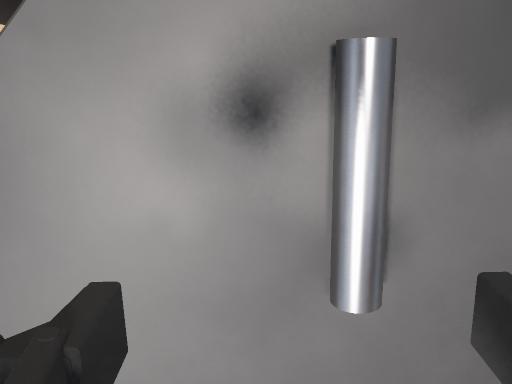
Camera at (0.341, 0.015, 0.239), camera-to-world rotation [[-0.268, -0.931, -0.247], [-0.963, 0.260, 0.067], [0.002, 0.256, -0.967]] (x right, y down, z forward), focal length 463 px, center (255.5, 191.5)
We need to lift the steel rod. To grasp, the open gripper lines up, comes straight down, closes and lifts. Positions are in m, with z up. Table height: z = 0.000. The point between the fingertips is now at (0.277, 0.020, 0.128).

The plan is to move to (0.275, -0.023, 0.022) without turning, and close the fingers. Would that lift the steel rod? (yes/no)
no
